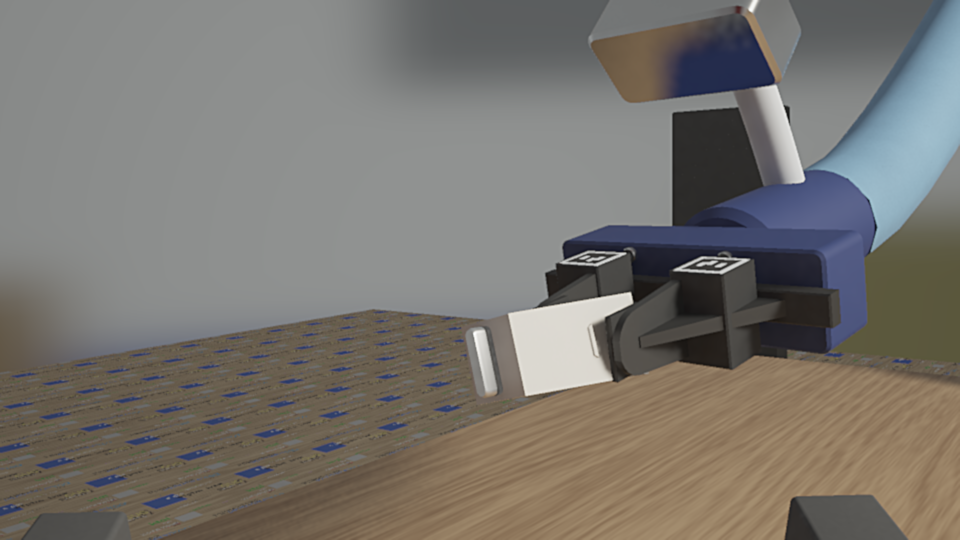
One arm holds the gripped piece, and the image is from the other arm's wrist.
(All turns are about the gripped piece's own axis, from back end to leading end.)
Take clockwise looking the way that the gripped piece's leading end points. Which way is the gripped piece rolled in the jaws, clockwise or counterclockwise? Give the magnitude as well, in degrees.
clockwise, 17°

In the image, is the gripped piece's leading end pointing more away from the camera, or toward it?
toward
